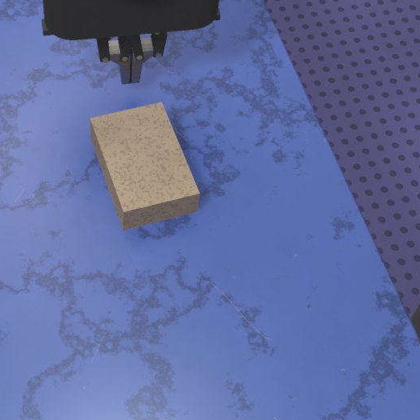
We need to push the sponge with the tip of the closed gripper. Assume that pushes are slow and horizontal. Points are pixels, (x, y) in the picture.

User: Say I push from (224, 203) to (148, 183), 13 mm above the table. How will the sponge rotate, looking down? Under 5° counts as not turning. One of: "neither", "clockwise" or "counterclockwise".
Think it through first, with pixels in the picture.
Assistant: In the picture, it goes mostly left.
The center of mass is at (142, 164).
The push's line passes below the center of mass.
Pushing left, below the center of mass, turns it clockwise.
Answer: clockwise
